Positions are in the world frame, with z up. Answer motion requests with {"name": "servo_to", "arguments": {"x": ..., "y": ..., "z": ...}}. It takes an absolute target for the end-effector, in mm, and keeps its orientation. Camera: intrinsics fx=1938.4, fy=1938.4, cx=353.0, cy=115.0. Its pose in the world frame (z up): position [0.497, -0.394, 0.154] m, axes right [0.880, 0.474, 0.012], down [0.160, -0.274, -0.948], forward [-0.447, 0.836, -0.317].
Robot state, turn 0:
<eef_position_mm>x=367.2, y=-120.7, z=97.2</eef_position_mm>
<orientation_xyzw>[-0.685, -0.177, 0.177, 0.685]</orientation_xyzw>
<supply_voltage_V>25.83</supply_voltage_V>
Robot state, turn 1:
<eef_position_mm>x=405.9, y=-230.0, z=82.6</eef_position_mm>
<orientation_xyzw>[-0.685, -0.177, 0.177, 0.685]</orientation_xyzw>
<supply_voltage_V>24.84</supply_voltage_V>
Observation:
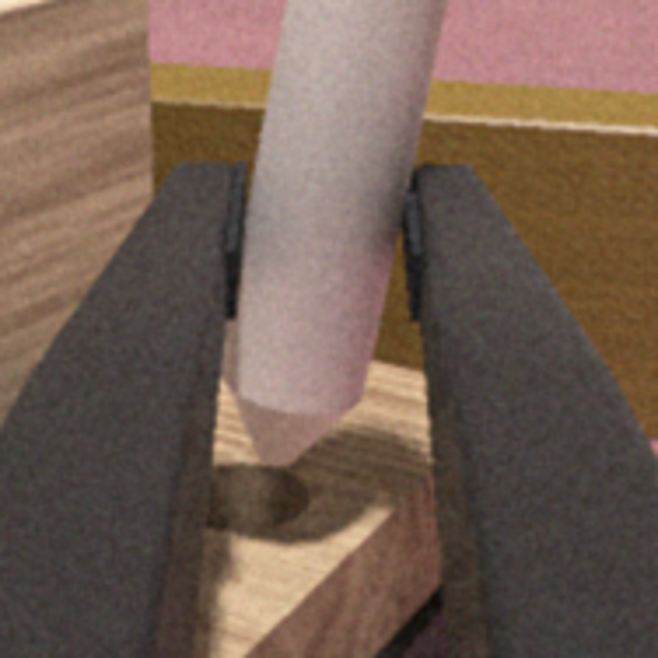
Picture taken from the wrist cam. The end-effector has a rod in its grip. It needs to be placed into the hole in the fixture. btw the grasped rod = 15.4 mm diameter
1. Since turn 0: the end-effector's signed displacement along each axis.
x=38.7, y=-109.3, z=-14.6

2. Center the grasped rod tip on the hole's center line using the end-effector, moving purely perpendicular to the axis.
{"name": "servo_to", "arguments": {"x": 398.5, "y": -225.2, "z": 82.6}}

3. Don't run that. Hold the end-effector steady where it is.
{"name": "servo_to", "arguments": {"x": 405.9, "y": -230.0, "z": 82.6}}
